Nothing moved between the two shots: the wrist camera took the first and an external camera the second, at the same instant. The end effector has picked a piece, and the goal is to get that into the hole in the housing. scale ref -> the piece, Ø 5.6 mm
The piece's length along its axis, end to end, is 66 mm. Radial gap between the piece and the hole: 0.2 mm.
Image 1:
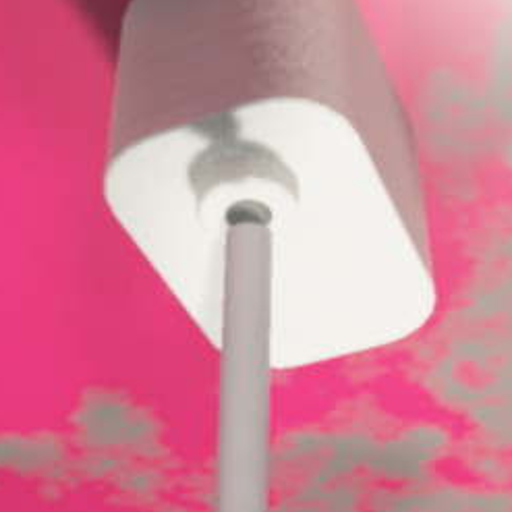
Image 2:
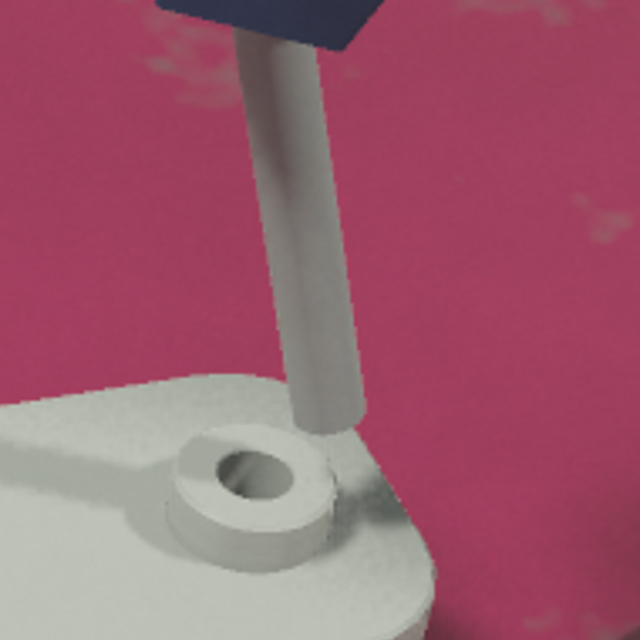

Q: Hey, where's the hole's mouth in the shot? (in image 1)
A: x=248, y=216
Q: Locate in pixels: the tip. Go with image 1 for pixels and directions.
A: x=249, y=233
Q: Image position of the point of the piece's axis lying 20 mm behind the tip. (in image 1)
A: x=244, y=393
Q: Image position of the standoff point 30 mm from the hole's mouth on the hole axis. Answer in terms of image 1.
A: x=246, y=415
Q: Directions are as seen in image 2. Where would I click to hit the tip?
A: x=329, y=412
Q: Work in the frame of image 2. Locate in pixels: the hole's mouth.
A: x=255, y=473
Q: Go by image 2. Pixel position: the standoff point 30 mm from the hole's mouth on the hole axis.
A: x=317, y=167
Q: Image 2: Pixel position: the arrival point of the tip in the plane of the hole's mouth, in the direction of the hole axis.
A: x=314, y=482
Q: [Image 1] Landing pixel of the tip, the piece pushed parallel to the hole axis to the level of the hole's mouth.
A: x=249, y=190
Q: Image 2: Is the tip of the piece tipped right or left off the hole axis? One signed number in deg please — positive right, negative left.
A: 16
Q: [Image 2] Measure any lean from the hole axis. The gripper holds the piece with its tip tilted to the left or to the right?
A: The tip is tilted to the right.
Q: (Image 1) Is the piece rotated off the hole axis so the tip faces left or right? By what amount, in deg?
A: 1° right
